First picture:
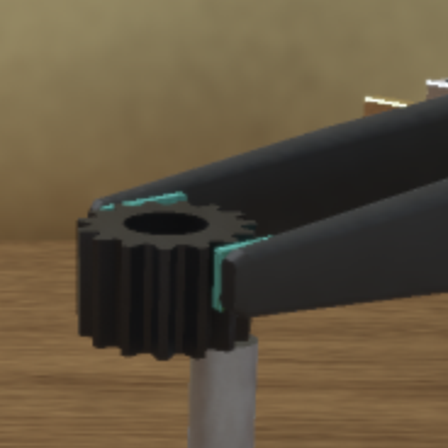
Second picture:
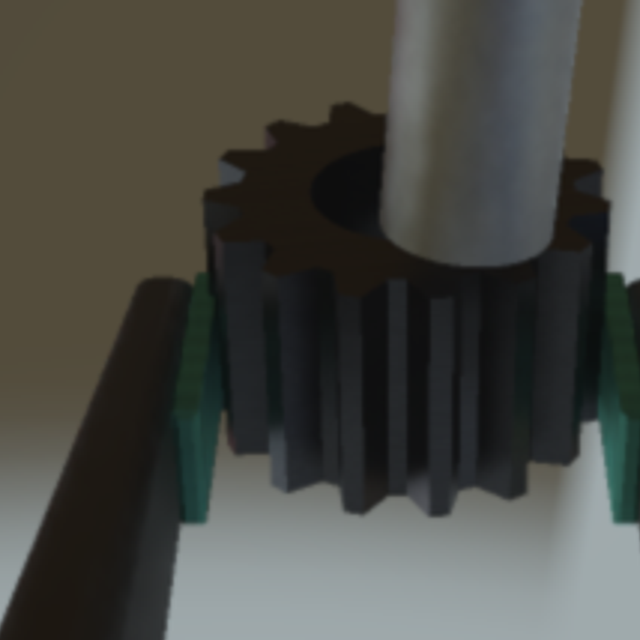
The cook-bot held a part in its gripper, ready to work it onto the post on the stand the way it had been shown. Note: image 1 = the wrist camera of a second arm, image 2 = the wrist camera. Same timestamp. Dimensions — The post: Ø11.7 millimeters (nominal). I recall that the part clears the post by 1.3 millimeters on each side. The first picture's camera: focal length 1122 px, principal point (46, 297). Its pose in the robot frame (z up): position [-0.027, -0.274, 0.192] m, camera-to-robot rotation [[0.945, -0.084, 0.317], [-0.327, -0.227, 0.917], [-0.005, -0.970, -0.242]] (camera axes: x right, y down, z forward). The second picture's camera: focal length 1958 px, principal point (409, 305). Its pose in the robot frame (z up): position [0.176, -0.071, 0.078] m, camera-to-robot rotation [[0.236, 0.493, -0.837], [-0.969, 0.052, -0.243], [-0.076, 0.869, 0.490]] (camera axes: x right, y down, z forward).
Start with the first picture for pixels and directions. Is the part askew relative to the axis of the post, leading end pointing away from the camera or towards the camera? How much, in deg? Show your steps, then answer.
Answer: Leading end at (163, 327)
10 mm back along its center line: (164, 272)
If it were straight, that would be at (164, 270)
The difference has a component of 1.3 px towards the camera
At about 1.3 px/mm, that's 1.3 / 1.3 = 1.0 mm
Its back end leans asin(1.0 / 10) = 6° that way, so its leading end points away from the camera
Answer: away, 6°

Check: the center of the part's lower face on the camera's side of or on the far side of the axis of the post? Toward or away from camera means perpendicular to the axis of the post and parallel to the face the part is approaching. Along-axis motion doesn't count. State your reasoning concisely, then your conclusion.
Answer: The first picture: leading end at (163, 327), post at (224, 338)
The second picture: leading end at (407, 189), post at (465, 225)
Let g be the gap along the axis, d the offset away from the first picture's camera, and s the offset to the right in the first picture
s ≈ -10.5 mm
In the first picture it looks 1.5 mm out along the axis: 0.96 g + 0.27 d + 0.01 s = 1.5
In the second picture it looks -4.5 mm across the axis (right is positive): -0.71 d + 0.7 s = -4.5
Solving: g = 2.8 mm, d = -4.0 mm
Answer: camera's side
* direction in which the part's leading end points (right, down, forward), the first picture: [0.01, 0.94, 0.33]
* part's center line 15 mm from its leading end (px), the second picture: (407, 359)
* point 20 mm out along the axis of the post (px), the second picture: (440, 470)
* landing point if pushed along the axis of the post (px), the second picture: (410, 155)
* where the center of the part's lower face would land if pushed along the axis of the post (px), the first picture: (163, 343)

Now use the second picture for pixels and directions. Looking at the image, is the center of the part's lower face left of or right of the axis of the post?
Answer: left
